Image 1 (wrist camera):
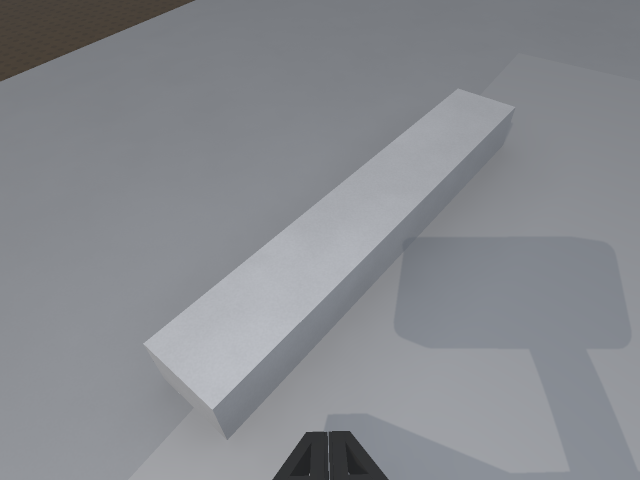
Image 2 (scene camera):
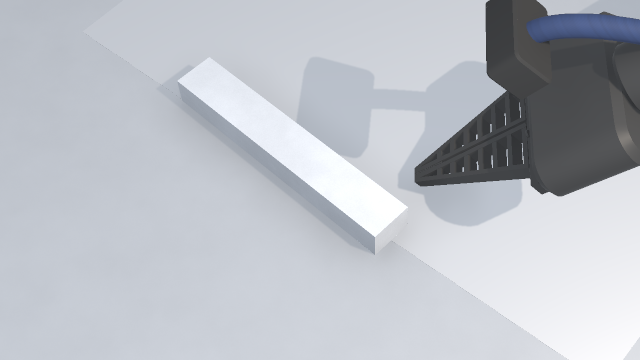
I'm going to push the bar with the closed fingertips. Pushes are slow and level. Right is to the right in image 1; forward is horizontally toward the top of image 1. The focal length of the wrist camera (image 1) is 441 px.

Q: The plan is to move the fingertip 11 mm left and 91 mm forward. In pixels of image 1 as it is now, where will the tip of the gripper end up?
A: (300, 217)

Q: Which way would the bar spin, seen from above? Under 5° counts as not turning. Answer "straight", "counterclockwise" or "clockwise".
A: clockwise

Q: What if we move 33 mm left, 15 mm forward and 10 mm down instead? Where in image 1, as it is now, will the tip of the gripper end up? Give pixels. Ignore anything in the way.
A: (224, 405)

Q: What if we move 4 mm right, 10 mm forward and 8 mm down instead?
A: (340, 417)

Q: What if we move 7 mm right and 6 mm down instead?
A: (351, 451)

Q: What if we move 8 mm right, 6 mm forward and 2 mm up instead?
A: (357, 419)
